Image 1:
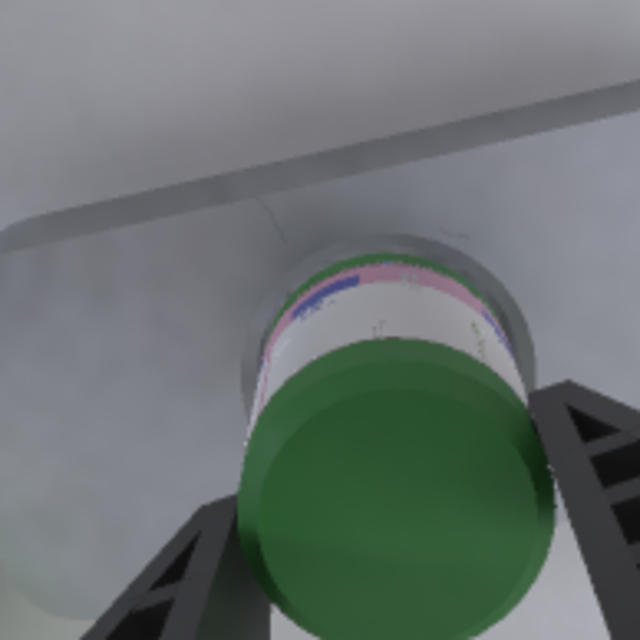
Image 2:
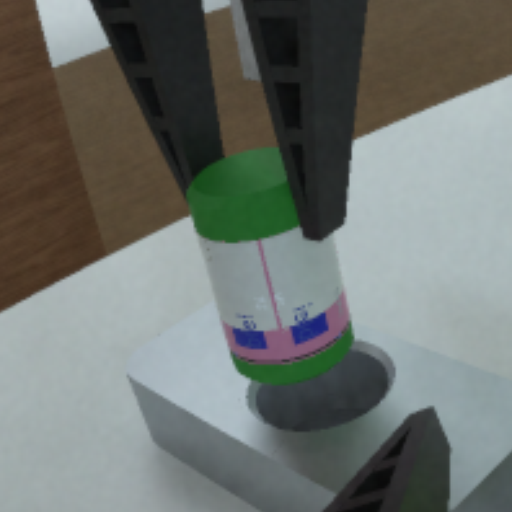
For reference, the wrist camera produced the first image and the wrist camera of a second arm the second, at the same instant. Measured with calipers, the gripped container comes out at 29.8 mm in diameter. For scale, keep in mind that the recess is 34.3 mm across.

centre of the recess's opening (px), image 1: [388, 379]
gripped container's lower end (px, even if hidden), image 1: [385, 369]
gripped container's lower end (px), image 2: [294, 352]
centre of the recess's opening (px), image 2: [320, 381]
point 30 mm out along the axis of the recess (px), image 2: [295, 278]
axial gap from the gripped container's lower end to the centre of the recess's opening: 1.20 cm
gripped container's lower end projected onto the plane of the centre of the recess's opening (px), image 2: [304, 391]
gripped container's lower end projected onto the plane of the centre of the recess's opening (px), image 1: [383, 341]

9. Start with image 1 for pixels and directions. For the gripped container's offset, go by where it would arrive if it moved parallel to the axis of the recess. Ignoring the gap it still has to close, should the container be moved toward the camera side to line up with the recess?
No

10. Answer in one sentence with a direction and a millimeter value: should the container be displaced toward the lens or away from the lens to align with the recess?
It should be displaced 5.1 mm away from the lens.

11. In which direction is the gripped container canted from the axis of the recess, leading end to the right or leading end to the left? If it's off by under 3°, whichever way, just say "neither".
neither

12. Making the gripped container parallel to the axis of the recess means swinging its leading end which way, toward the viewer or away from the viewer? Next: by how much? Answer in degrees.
0°
